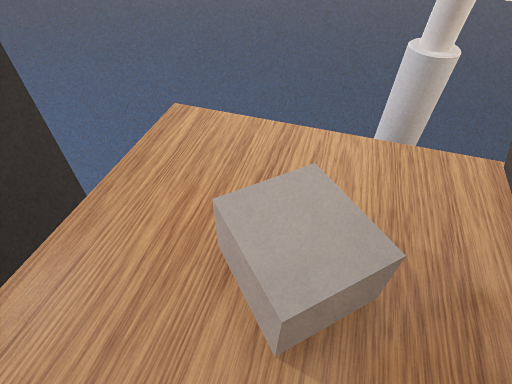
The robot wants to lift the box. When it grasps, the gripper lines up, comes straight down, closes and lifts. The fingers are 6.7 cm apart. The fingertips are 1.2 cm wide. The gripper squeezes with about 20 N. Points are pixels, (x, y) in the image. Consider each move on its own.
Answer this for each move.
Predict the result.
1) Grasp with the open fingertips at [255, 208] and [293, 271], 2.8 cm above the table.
A finger hits the box on the way in.
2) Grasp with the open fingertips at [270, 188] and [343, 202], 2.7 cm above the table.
It slips out as the fingers close.
